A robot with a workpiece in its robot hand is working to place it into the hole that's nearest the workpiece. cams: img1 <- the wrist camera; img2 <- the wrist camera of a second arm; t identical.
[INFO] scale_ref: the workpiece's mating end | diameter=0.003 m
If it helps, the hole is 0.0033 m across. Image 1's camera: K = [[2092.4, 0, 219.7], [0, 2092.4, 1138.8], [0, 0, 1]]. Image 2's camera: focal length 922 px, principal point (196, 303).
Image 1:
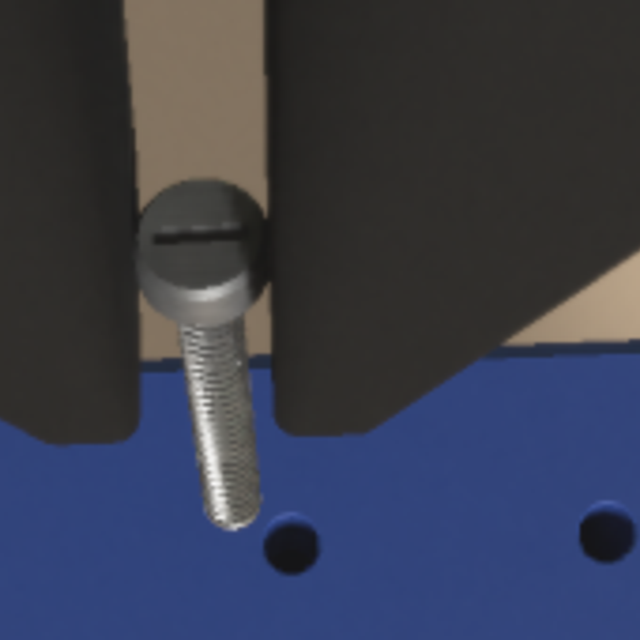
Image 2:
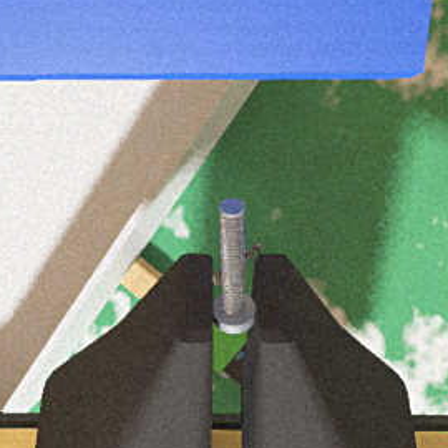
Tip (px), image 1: (232, 504)
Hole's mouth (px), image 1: (291, 544)
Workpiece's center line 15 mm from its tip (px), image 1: (211, 330)
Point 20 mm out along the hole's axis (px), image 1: (291, 484)
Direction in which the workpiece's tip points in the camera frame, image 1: [0.07, 0.22, 0.97]
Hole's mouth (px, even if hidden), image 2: (205, 57)
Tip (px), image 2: (232, 206)
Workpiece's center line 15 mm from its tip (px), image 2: (233, 286)
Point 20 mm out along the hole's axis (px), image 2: (206, 225)
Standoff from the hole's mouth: 17 mm
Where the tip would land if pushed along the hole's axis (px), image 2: (234, 58)
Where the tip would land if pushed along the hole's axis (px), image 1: (240, 553)
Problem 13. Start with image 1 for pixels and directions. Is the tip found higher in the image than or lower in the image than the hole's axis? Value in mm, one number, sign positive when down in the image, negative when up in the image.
+1
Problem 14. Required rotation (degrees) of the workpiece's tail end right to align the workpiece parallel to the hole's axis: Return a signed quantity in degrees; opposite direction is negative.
+2
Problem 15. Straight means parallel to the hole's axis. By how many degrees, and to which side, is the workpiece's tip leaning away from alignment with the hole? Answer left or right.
2 degrees, right
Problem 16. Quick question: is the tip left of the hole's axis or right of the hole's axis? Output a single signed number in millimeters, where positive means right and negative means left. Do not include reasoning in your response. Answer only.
-3
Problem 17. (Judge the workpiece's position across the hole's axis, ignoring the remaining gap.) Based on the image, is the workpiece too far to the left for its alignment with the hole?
Yes
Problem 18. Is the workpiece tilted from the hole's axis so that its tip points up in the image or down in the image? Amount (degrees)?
20 degrees down
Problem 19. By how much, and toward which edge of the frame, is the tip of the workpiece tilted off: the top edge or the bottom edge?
20° toward the bottom edge
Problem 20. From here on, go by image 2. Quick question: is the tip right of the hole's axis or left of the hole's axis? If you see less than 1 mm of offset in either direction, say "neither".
Right
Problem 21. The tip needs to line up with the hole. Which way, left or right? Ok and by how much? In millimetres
3 mm left
